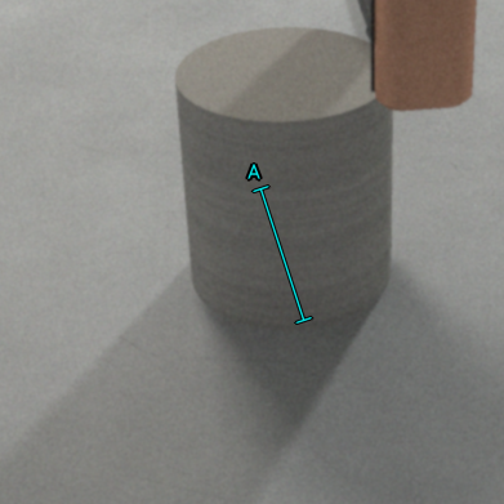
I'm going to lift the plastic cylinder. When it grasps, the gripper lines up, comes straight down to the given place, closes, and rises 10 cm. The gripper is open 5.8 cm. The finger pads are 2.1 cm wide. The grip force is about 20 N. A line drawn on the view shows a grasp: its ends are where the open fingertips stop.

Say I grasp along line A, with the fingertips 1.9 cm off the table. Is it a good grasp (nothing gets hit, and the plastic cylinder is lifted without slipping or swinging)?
No.
